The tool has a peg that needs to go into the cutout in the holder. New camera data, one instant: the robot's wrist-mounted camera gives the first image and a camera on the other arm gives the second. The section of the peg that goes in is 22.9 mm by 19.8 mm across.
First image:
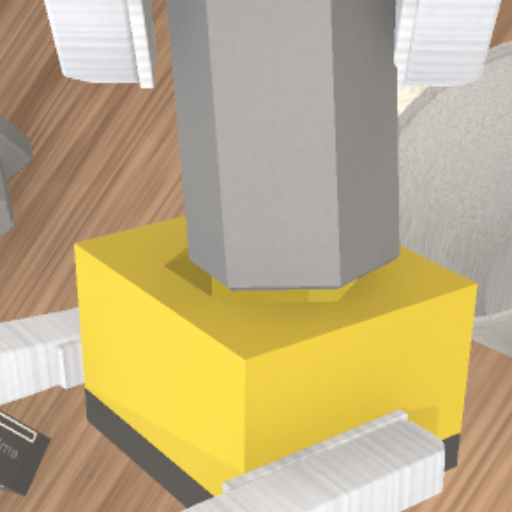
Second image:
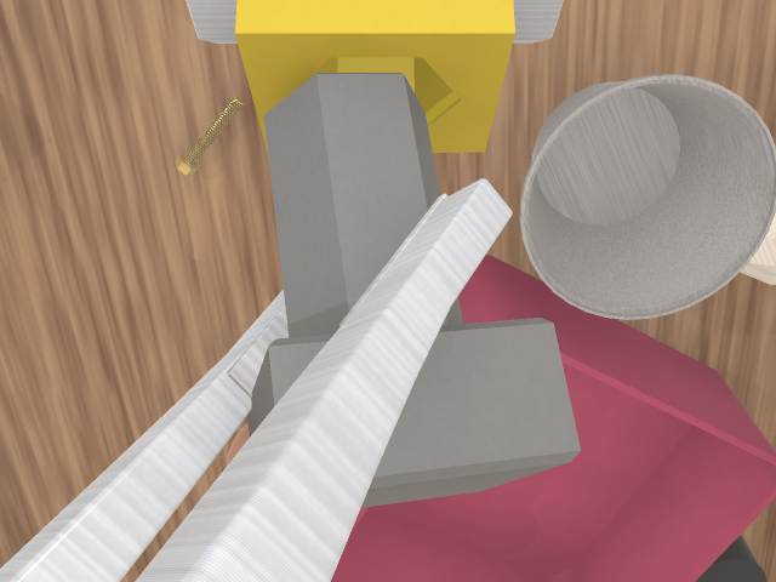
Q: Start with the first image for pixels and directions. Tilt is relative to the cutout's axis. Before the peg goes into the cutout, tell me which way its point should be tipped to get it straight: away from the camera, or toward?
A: Away

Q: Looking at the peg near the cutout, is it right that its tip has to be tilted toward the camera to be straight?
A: No

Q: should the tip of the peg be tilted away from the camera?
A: yes

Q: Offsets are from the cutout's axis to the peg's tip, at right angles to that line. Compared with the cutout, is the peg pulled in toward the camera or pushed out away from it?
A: Pulled in

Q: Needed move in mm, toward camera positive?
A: -3.3 mm

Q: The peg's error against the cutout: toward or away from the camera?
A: Toward

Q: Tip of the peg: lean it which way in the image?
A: Left

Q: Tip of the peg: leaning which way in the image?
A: Right

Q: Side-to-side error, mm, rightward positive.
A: 2.5 mm

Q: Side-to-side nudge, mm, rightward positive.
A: -2.5 mm

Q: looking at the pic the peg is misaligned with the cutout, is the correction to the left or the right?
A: to the left
